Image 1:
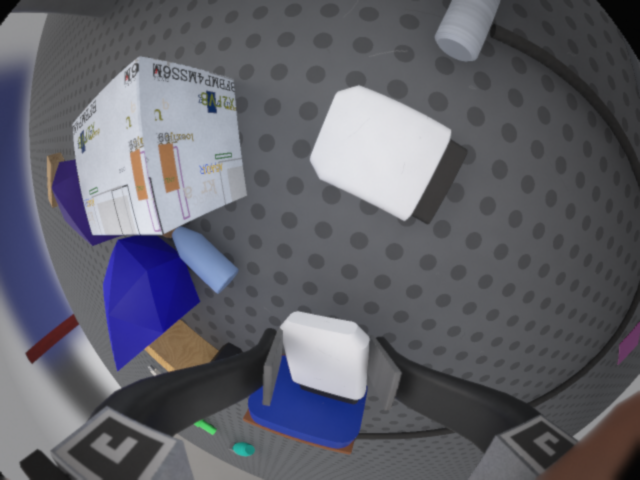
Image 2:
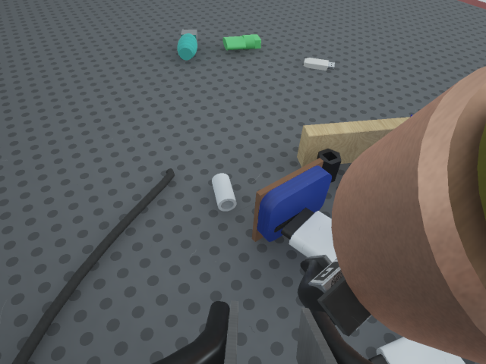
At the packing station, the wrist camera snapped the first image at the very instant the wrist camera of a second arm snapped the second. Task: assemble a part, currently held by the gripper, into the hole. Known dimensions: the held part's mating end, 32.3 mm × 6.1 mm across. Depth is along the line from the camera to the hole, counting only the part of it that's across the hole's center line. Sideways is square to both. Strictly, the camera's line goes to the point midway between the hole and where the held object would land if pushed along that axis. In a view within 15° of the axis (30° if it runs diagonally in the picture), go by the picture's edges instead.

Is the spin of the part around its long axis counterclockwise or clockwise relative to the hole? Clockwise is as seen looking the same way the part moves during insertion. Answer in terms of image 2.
Clockwise
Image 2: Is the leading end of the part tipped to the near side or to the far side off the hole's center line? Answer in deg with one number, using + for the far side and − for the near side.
-8
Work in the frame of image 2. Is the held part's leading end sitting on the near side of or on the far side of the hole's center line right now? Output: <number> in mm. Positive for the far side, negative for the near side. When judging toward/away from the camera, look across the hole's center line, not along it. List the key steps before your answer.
Image 2: leading end at [293, 219], hole at [291, 220]
Image 1: leading end at [328, 393], hole at [326, 386]
Let g be the gap along the axis, d the offset away from image 2's camera, and s the offset downward in image 2
s ≈ -1.3 mm
In image 2 it looks 1.1 mm out along the axis: 0.92 g + 0.38 d = 1.1
In image 1 it looks 2.2 mm across the axis (right is positive): -0.54 d + 0.84 s = 2.2
Solving: g = 3.7 mm, d = -6.1 mm
Answer: -6.1
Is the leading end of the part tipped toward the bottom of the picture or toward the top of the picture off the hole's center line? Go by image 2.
Down
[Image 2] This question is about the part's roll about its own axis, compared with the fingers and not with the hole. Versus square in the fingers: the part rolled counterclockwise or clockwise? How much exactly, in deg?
Clockwise, 24 degrees
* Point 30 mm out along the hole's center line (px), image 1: [335, 354]
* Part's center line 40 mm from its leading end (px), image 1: [323, 340]
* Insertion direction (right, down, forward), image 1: [-0.09, 0.89, 0.44]
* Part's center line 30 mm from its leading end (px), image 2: [330, 244]
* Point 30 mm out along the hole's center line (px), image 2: [321, 248]
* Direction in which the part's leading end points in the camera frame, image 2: [-0.76, -0.50, 0.42]
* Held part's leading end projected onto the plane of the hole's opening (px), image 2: [290, 216]
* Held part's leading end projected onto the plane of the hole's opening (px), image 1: [327, 396]
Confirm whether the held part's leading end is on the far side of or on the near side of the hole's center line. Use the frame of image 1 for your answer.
Near side
